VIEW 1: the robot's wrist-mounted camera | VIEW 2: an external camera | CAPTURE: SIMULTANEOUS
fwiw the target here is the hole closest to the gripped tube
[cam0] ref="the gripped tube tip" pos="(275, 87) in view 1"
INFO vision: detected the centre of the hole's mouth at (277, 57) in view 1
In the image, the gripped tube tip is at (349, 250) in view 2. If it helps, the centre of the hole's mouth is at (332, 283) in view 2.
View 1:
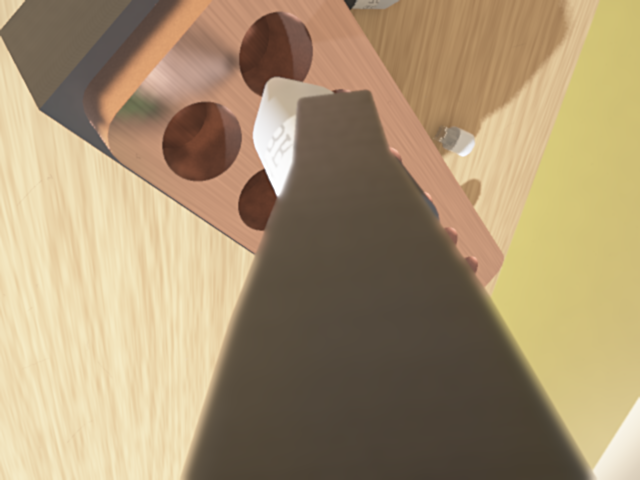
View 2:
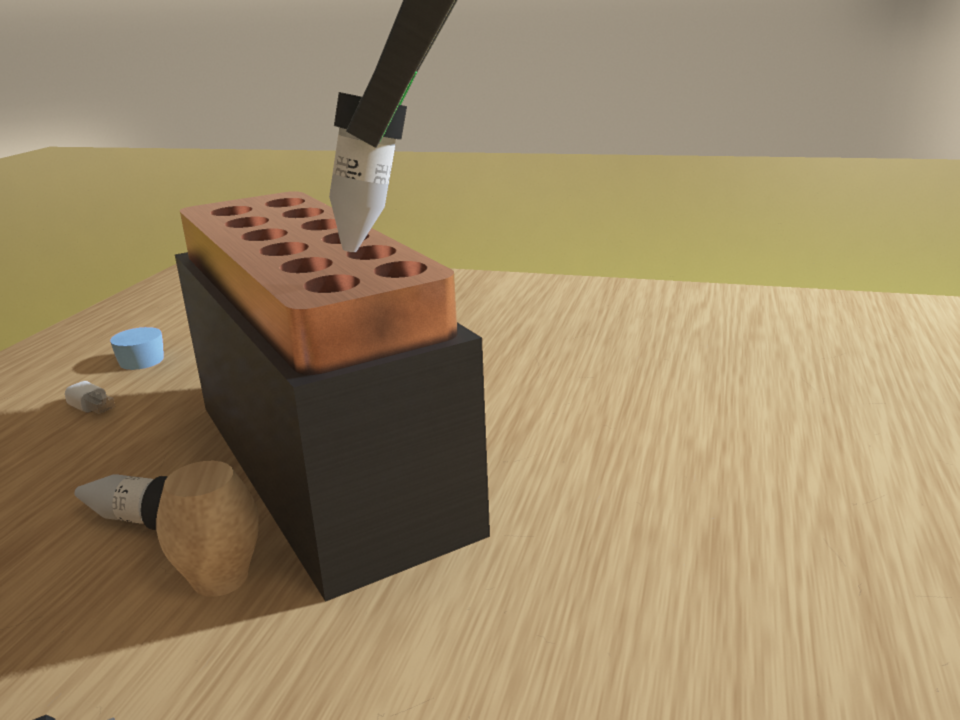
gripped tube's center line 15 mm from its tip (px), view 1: (294, 118)
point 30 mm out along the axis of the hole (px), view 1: (339, 87)
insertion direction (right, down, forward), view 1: [-0.54, -0.49, 0.69]
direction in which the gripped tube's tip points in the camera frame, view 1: [-0.34, -0.68, 0.65]
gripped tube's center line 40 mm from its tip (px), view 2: (364, 151)
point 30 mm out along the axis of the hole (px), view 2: (323, 211)
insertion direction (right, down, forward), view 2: [0.04, 0.91, 0.41]
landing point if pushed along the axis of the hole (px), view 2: (352, 281)
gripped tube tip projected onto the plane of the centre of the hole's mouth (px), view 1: (252, 74)
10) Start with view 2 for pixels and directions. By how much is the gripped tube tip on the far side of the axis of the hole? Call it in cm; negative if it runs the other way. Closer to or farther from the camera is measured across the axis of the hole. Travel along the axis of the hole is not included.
0.06
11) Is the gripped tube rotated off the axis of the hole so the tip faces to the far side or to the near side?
near side
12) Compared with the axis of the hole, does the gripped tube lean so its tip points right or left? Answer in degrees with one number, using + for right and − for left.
-14.9
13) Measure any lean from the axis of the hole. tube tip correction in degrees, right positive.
14.9
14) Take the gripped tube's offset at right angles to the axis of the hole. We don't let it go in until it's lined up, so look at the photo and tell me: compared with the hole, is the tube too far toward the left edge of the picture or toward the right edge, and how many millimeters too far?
Toward the right edge, 8.5 mm
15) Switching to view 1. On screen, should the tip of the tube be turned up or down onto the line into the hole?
down
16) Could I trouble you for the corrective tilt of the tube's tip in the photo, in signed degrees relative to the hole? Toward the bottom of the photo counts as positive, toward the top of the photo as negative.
+15.2°
